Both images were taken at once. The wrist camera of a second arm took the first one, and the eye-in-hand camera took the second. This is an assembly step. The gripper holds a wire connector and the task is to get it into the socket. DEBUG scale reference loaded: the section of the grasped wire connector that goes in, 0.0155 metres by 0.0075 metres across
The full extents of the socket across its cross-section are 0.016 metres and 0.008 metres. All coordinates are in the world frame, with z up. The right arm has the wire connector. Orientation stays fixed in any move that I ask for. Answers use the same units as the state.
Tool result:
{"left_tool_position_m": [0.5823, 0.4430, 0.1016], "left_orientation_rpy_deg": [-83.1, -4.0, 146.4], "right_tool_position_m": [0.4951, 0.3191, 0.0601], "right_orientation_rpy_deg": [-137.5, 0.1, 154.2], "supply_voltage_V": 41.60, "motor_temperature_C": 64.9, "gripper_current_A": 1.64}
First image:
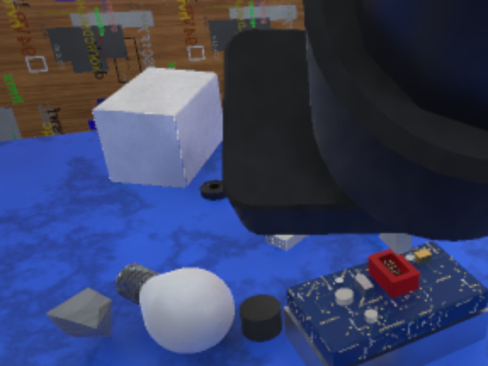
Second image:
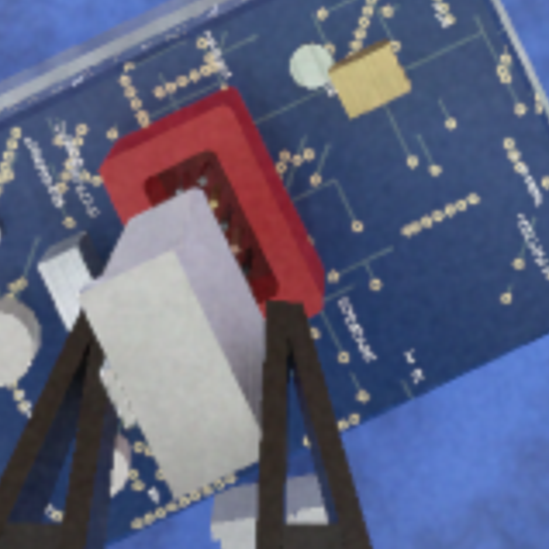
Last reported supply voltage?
41.60 V
